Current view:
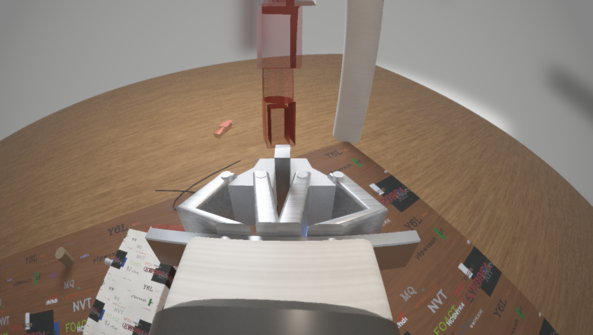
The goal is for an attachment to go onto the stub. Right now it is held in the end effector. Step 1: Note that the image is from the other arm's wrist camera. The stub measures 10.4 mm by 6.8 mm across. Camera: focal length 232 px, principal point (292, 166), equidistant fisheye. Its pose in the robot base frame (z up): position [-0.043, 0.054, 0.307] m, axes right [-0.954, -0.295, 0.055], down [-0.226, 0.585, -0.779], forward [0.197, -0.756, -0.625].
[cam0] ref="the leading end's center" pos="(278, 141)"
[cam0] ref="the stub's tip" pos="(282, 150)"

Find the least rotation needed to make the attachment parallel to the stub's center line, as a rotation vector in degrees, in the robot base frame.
[-13, -4, 1]
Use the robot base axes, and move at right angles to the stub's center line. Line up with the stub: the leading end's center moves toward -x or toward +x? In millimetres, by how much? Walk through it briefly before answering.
Move to the right ≈ 1.7 mm, along [-0.93, -0.35, 0.05]
Move away from the viewer ≈ 3.0 mm, along [0.35, -0.93, -0.01]
x: 1.7 × -0.93 + 3.0 × 0.35 = -0.5 mm
Final answer: -x, 0.5 mm
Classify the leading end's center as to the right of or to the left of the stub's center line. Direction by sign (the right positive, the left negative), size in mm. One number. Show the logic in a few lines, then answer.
Leading end at (278, 141), stub at (282, 150)
Gap along the axis ≈ 6.9 mm
Pushed straight on, it lands at (278, 155)
Its miss has a component of 3.7 px to the left
Scale that way ≈ 2.24 px/mm
Offset = 3.7 / 2.24 = 1.7 mm
Final answer: -1.7
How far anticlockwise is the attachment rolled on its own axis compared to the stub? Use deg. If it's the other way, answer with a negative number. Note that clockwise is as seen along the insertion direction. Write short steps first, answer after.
Across its leading end, its midline runs from (265, 143) to (291, 140)
Matched to the stub, that would run from (265, 141) to (291, 141)
So it's rolled about 14° anticlockwise
Final answer: +14
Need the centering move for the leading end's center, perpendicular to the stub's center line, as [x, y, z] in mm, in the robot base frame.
[-0.5, -3.4, 0.1]
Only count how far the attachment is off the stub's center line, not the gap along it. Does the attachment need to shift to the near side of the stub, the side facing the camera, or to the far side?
far
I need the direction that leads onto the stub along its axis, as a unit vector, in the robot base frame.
[-0.05, -0.01, -1.00]
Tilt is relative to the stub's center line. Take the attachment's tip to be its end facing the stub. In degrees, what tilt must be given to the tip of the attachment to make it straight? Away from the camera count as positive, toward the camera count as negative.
+13°
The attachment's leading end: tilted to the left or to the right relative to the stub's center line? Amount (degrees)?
left, 1°
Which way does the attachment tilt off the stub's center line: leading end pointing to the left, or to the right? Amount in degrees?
left, 1°
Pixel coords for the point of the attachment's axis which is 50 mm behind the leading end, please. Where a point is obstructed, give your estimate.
(277, 21)
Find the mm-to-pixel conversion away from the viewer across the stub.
1.3
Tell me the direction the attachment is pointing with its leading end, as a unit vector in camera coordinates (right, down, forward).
[-0.01, 0.91, 0.42]
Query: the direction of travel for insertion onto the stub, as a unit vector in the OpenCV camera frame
[0.00, 0.78, 0.62]
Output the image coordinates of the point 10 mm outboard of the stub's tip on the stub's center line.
(281, 131)
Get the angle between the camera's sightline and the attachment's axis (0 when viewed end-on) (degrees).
71°
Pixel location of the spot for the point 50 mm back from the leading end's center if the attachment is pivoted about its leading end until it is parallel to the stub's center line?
(274, 18)
